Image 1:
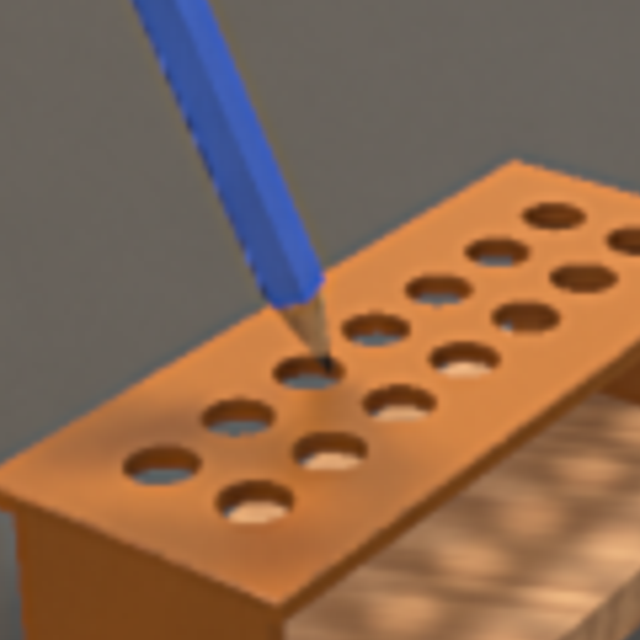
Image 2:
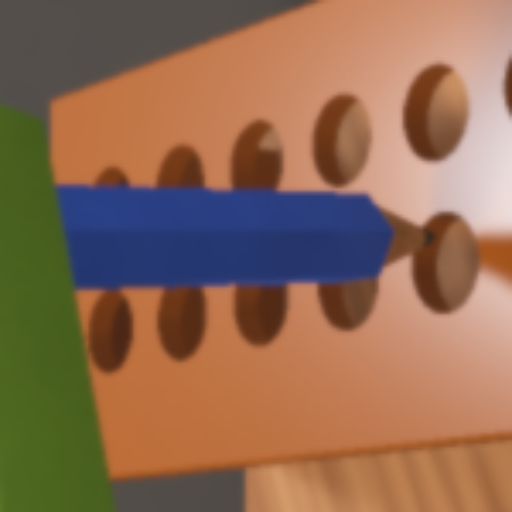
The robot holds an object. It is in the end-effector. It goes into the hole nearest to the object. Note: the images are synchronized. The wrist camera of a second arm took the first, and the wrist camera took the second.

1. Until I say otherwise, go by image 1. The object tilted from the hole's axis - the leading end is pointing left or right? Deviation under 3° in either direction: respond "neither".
right
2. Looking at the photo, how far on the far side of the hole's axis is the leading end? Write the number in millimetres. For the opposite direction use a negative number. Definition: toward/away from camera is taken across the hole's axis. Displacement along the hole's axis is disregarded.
-1
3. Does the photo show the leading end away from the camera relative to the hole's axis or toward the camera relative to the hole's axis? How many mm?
toward, 1 mm
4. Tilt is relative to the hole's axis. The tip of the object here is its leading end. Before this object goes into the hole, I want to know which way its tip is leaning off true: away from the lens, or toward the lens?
Away from the lens
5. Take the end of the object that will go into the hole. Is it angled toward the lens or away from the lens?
Away from the lens
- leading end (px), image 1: [330, 371]
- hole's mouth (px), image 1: [309, 371]
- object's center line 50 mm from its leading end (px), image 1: [189, 46]
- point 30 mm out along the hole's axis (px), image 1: [302, 151]
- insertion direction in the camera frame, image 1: [0.01, 0.91, 0.41]
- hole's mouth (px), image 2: [444, 262]
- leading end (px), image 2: [432, 237]
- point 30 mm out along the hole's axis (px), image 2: [176, 229]
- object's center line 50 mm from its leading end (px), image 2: [98, 238]
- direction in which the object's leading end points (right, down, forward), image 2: [0.64, 0.15, 0.75]
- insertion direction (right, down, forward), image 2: [0.85, 0.20, 0.48]
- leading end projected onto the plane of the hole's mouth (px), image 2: [434, 237]
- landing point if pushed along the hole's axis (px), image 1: [330, 373]
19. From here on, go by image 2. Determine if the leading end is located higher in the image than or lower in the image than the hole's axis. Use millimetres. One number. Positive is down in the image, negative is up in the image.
-2
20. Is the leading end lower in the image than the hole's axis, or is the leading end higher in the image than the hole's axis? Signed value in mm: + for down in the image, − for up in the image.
-2
